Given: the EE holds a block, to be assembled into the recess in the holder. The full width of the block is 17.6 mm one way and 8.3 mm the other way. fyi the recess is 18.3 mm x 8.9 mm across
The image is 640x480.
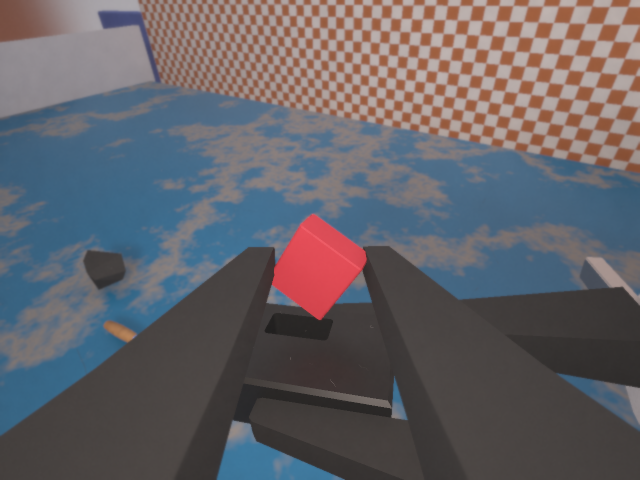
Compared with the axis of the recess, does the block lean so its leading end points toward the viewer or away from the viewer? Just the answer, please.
Away
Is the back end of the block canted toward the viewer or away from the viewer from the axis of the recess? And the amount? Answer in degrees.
15 deg toward
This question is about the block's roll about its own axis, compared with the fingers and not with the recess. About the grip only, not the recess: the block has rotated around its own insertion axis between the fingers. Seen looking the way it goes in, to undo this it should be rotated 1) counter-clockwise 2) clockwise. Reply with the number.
1
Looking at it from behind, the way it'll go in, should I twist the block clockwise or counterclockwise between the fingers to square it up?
counterclockwise
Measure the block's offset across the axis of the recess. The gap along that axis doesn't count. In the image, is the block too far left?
No
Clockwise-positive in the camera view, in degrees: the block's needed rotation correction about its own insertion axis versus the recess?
-8°
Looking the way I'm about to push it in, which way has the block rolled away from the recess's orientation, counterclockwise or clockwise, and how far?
Clockwise, 8°.
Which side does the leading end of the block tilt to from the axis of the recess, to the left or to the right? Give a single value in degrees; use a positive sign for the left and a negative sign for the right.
+29
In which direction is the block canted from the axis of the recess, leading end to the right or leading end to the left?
Left
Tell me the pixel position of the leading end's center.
(299, 292)
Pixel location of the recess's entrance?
(299, 325)
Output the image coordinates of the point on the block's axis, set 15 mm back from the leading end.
(325, 255)
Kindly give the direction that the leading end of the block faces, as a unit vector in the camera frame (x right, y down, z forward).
[-0.47, 0.70, 0.54]
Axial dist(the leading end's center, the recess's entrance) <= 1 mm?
No
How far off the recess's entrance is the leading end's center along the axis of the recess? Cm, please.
1.2 cm
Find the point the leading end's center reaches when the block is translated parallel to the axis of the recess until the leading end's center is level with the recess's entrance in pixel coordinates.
(302, 327)
